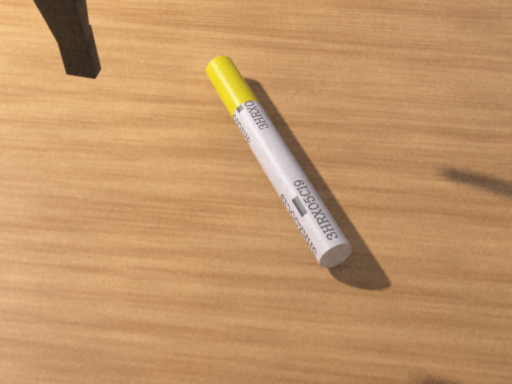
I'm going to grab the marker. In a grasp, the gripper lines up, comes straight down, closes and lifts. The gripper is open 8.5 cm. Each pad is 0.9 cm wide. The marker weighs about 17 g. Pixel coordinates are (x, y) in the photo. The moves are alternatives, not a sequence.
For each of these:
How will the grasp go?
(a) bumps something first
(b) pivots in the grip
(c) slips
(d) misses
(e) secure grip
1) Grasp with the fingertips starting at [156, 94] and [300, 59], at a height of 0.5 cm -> e
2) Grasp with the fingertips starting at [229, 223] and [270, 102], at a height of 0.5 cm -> e
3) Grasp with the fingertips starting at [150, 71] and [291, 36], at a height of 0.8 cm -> d
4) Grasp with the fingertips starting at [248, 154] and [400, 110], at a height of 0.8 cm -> e
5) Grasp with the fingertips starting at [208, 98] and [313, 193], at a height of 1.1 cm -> a
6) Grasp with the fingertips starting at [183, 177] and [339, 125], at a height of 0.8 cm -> e
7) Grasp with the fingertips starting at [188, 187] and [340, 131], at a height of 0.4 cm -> e
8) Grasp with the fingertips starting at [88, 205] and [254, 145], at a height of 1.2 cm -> a
